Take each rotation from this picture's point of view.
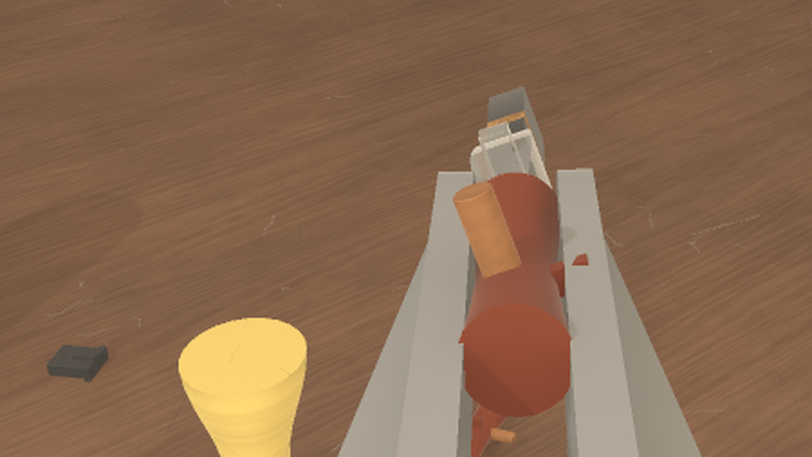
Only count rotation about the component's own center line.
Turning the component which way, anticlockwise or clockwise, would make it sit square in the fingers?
Clockwise
